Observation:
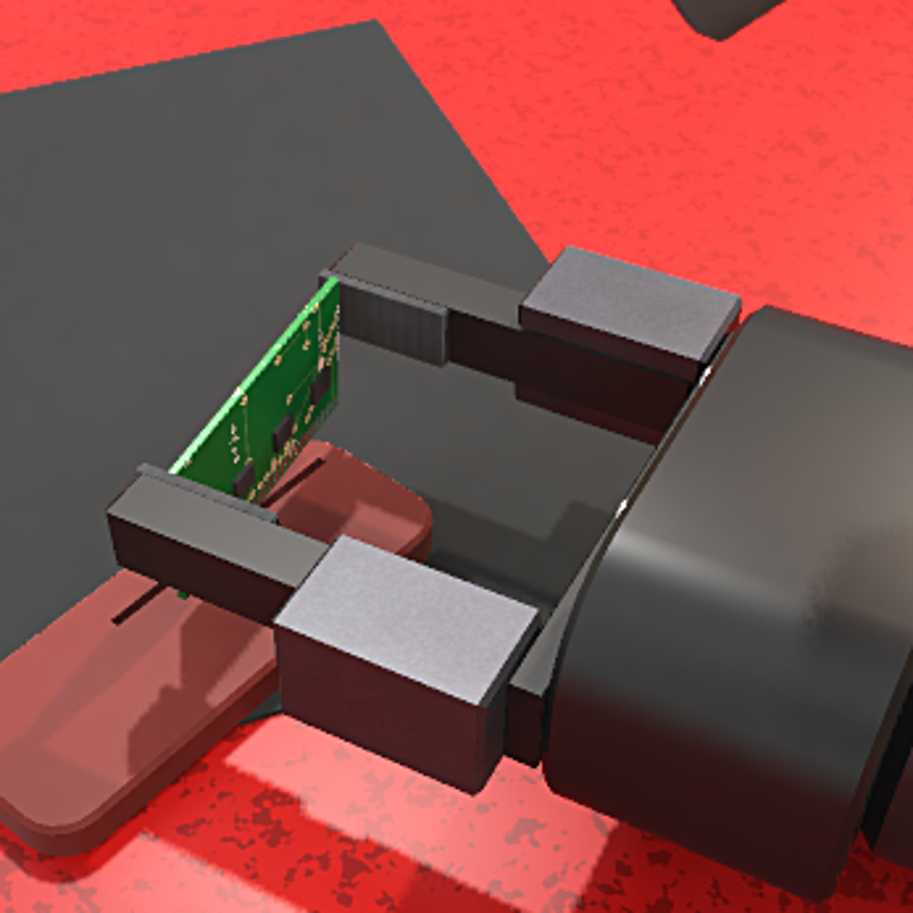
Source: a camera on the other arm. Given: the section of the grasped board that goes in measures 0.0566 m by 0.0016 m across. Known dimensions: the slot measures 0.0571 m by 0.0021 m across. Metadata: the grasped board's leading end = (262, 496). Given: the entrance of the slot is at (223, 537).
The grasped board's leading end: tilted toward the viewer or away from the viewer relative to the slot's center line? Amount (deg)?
away, 5°
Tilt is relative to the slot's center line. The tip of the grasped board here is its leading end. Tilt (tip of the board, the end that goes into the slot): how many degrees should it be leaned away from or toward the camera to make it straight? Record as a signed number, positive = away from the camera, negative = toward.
-5°
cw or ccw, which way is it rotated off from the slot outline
ccw
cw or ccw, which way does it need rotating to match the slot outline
cw
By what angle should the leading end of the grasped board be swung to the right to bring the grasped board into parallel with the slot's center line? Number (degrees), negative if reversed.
1
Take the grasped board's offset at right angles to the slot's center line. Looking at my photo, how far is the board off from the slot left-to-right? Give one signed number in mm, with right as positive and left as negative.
+8.4 mm
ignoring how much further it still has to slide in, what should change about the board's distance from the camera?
make it closer
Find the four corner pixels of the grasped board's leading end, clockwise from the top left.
(329, 403), (336, 406), (188, 598), (180, 594)
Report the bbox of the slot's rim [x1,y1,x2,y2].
[111, 458, 325, 624]
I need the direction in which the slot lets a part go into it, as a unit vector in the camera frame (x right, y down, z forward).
[0.01, 0.65, 0.76]
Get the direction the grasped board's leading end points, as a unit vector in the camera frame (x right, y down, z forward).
[-0.02, 0.59, 0.81]
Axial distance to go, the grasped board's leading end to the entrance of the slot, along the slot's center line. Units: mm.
6.6 mm
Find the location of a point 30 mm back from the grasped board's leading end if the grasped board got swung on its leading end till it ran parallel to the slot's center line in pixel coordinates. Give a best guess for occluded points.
(250, 378)
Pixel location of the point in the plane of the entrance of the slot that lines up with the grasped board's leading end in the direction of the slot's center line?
(264, 520)
